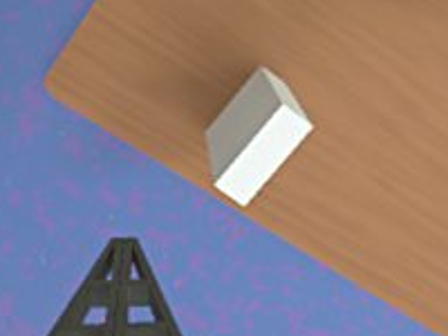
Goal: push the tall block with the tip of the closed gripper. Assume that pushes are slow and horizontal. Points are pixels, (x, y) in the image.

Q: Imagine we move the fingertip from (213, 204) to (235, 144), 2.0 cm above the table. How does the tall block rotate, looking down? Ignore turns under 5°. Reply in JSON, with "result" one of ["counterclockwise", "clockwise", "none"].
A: {"result": "none"}
